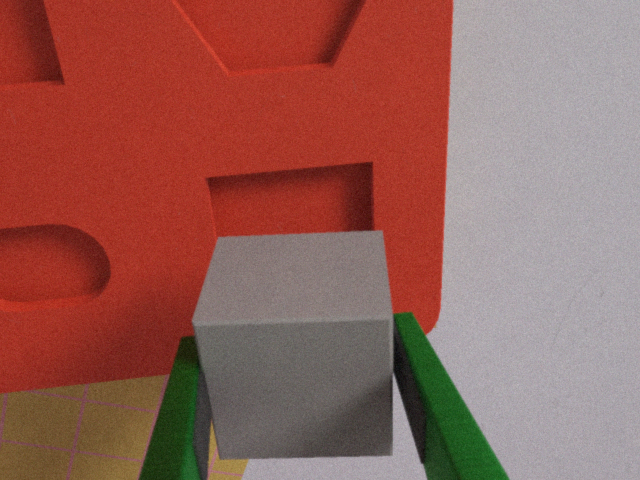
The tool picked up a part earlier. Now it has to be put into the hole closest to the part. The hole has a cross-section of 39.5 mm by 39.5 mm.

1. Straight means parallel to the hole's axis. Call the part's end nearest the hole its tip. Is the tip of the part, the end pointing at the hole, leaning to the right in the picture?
Yes

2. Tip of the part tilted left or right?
Right

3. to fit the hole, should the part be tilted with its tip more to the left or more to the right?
left

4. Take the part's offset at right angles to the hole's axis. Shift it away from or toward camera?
Toward

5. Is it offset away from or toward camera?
Away

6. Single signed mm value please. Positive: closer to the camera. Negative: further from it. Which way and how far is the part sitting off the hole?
-5.1
